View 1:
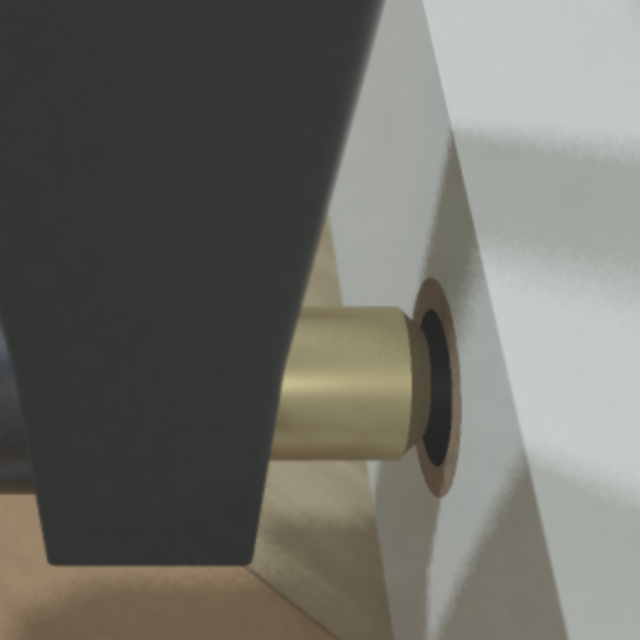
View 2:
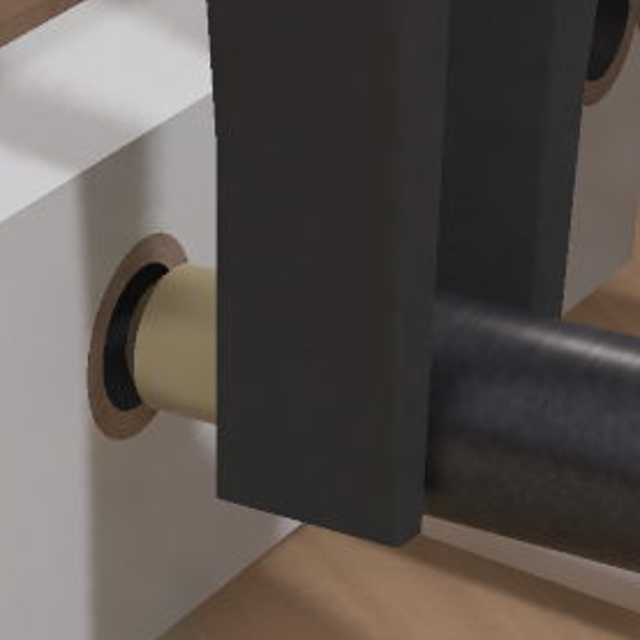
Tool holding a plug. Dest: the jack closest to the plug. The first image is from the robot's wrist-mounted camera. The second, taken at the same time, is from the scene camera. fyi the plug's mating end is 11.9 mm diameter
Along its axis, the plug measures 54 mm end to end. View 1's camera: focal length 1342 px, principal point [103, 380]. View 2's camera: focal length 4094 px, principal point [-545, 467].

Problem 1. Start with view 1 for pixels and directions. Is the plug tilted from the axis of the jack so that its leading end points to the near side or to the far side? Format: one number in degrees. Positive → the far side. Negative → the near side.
-1

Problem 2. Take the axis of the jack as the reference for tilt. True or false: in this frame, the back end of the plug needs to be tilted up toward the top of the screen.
False

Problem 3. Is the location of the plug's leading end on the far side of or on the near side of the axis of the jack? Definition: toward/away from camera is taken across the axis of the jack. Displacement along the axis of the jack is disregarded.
Near side

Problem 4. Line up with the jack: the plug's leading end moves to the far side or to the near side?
Far side

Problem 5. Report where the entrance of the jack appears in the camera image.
[433, 387]

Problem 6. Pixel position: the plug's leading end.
[419, 383]

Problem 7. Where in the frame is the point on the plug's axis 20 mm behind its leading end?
[159, 384]

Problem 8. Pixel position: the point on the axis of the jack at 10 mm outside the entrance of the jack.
[303, 392]

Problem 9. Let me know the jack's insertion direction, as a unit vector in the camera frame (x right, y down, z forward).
[1.00, -0.04, -0.01]

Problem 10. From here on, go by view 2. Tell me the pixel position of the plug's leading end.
[153, 331]

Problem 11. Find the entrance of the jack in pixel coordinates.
[140, 336]

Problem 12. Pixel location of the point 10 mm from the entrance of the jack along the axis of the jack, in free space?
[252, 363]

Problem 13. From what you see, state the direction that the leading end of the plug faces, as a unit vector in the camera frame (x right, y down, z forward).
[-0.76, -0.24, 0.60]

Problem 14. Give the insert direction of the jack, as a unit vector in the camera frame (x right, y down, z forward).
[-0.79, -0.23, 0.57]

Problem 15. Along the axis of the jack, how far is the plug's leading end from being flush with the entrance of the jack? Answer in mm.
1.2 mm

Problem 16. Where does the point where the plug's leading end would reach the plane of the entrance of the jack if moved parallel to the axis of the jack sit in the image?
[140, 328]

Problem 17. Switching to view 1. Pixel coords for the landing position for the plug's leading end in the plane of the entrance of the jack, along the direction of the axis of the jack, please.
[435, 382]
